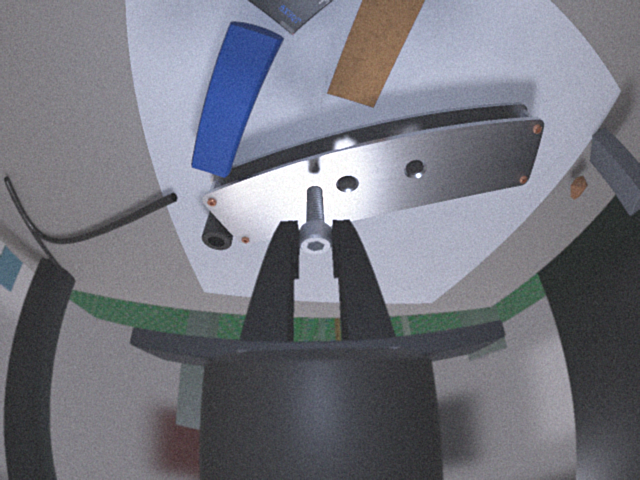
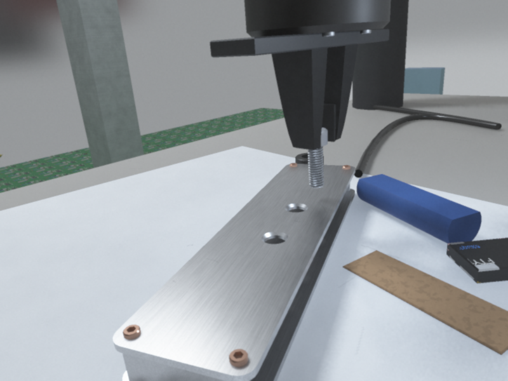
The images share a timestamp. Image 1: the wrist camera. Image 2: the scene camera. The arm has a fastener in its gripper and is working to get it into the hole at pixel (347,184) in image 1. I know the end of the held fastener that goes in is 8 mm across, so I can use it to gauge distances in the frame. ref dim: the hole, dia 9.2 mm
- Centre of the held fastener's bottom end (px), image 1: [314, 190]
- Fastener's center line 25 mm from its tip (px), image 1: [315, 235]
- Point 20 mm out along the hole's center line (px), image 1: [351, 215]
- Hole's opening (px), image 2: [296, 207]
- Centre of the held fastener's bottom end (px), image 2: [316, 185]
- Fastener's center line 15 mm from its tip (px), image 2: [315, 158]
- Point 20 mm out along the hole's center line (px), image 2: [294, 170]
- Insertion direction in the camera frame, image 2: [0.07, 0.94, 0.35]
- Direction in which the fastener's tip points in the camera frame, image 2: [0.08, 0.94, 0.34]
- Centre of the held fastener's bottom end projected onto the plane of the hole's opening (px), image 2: [316, 198]
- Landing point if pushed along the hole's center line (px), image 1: [314, 180]
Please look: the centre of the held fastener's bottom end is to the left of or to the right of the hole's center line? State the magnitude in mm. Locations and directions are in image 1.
Left, 15.2 mm
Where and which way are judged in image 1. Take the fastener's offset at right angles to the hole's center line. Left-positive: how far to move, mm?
-15.2 mm
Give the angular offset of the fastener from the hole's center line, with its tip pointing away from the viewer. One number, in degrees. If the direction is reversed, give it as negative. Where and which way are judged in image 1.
-1
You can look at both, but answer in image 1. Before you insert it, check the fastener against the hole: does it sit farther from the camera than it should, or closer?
Closer
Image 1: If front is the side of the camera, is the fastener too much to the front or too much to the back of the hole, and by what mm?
Too much to the front, 4.0 mm.
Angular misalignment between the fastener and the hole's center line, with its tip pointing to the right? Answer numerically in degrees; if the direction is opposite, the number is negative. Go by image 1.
0
